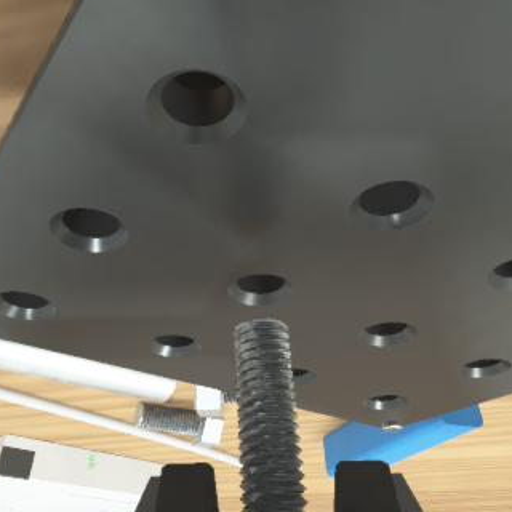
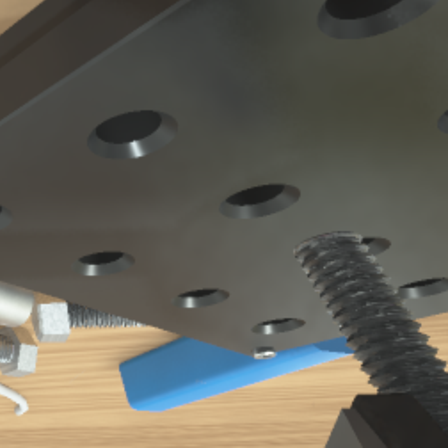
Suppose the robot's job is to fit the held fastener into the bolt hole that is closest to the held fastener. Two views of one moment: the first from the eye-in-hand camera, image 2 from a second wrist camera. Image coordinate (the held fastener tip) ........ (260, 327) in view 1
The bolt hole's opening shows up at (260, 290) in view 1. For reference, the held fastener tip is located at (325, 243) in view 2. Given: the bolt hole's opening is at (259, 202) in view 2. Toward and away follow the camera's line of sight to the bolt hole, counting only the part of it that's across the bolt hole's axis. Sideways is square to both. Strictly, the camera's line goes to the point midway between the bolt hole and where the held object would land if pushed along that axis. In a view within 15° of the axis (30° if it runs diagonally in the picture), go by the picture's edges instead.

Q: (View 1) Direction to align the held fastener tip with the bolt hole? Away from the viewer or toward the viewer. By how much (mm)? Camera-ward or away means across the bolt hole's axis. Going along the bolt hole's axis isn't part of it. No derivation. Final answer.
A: Away, 8.8 mm

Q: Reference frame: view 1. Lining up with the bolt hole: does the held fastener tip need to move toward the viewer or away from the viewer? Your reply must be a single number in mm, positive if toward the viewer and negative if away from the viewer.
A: -8.8

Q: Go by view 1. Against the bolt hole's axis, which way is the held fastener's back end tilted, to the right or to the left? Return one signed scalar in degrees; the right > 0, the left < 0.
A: +2

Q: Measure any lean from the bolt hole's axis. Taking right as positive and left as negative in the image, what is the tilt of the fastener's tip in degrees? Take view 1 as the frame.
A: -2°
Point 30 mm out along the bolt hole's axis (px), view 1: (269, 507)
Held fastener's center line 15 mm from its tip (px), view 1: (269, 447)
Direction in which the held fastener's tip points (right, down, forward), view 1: [-0.04, -0.71, 0.71]
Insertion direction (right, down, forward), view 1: [0.00, -0.71, 0.70]
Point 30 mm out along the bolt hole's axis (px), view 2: (385, 443)
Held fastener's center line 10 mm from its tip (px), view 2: (378, 327)
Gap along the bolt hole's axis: 10.2 mm
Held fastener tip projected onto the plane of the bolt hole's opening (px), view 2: (284, 173)
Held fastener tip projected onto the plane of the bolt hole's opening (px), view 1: (258, 264)
